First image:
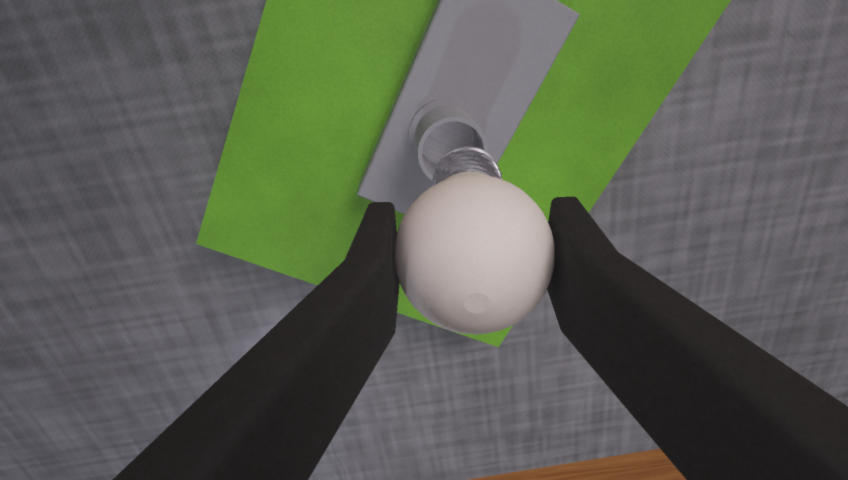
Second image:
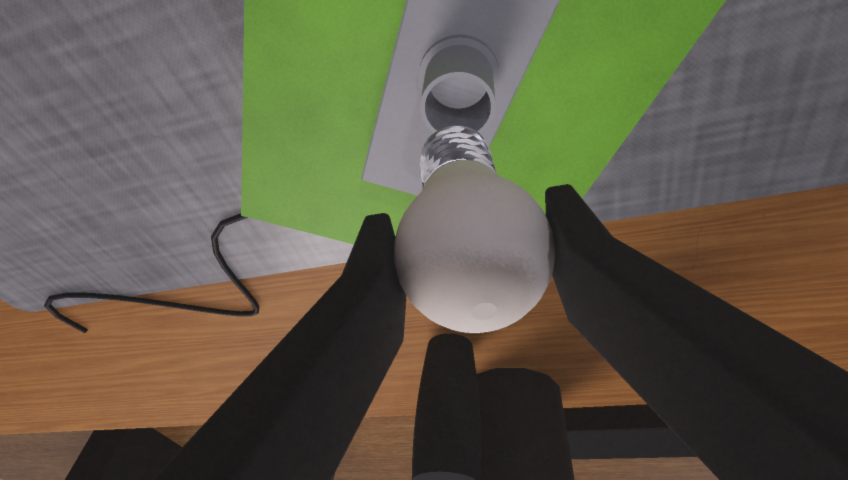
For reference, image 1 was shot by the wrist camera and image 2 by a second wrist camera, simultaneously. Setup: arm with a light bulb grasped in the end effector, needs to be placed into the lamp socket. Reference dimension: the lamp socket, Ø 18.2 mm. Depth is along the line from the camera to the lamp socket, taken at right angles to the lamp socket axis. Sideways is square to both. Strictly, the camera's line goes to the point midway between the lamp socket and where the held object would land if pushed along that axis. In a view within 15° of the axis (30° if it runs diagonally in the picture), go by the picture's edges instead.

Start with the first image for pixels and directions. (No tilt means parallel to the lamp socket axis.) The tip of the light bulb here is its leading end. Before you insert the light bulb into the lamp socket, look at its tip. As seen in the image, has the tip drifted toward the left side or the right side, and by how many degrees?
The right side, 8 degrees
